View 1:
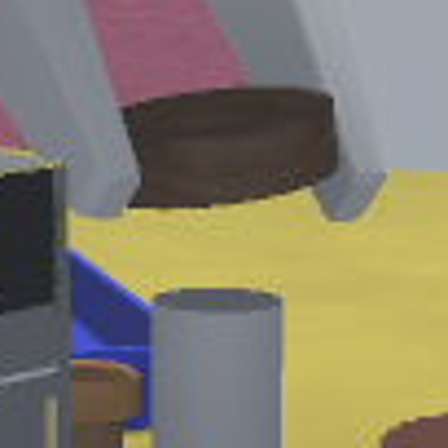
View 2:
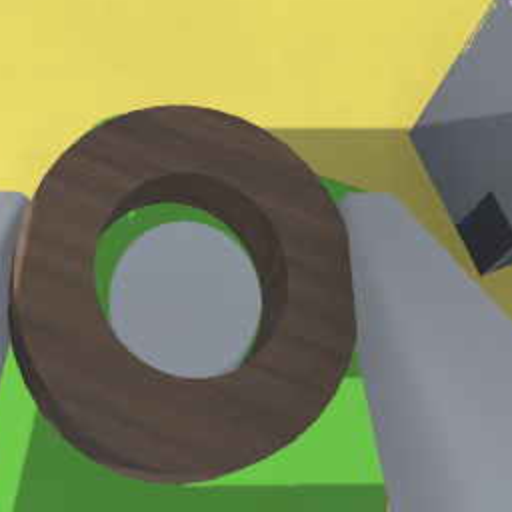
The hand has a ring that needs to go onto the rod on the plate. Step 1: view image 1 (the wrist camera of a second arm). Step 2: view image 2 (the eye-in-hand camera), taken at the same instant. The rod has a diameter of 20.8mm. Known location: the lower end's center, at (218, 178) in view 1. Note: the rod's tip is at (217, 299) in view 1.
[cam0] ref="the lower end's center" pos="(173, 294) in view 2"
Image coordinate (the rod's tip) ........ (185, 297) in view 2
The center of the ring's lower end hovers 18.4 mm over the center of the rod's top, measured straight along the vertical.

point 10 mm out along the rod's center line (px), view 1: (218, 236)
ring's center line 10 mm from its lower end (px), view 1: (210, 115)
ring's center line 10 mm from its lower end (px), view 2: (192, 270)
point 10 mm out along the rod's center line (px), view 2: (190, 276)
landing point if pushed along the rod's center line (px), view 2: (165, 331)
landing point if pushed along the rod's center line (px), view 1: (218, 293)

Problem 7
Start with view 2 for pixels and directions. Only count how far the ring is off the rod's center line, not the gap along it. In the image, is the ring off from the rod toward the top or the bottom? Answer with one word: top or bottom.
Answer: bottom

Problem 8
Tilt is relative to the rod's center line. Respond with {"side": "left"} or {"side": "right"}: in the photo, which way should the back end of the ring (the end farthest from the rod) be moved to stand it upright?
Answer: {"side": "left"}

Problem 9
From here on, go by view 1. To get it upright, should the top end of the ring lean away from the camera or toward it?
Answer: away
